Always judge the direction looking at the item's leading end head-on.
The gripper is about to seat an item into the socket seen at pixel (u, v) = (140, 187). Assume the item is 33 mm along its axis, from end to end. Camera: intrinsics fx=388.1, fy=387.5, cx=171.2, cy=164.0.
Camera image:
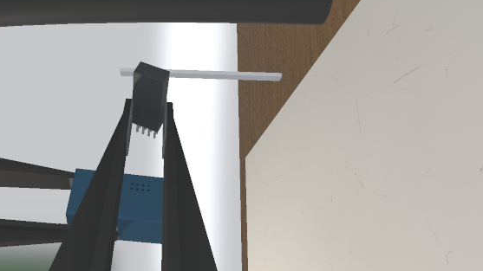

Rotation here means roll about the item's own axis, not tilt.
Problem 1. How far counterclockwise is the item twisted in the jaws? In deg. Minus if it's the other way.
20
